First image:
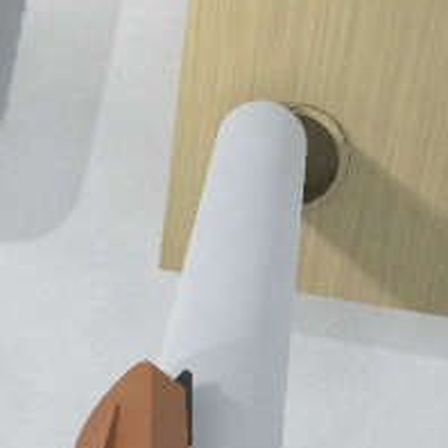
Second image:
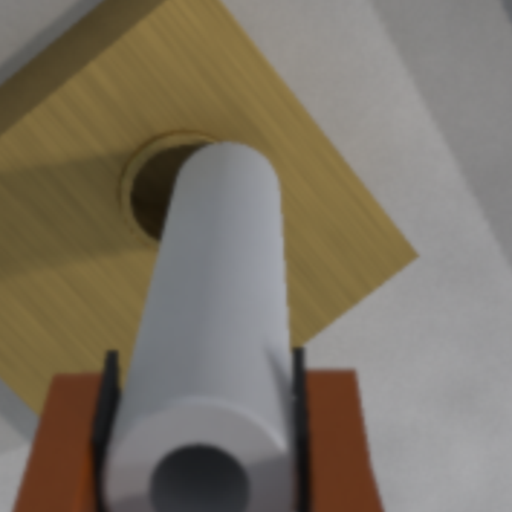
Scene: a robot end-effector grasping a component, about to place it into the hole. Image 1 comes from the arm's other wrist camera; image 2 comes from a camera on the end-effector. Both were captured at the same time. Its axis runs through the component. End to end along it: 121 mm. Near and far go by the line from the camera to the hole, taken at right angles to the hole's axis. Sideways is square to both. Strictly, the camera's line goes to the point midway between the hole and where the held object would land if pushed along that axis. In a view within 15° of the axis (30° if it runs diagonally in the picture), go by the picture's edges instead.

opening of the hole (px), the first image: x=293, y=160
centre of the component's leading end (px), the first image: x=261, y=144
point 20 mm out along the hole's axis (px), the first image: x=282, y=177
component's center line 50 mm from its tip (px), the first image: x=241, y=263
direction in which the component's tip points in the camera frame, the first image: [0.09, -0.55, 0.83]
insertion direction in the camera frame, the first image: [0.15, -0.32, 0.93]
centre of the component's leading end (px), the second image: x=227, y=194
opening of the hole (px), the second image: x=183, y=196
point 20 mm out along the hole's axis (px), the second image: x=204, y=239
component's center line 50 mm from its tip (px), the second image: x=219, y=275
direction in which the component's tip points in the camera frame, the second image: [0.06, -0.28, 0.96]
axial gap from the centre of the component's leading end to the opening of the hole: 4 mm
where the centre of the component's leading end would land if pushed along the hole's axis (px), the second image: x=222, y=185
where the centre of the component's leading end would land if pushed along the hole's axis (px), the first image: x=264, y=141
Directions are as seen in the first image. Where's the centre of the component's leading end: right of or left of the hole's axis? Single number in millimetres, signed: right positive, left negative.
-6
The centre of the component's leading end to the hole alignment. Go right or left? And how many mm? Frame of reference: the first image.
right, 6 mm
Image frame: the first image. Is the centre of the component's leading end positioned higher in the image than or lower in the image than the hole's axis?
higher
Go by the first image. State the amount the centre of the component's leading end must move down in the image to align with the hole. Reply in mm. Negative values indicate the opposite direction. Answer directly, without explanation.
+4
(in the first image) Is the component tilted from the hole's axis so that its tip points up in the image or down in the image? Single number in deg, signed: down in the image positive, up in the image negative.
-14
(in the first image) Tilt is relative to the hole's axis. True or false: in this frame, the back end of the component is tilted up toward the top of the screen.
False
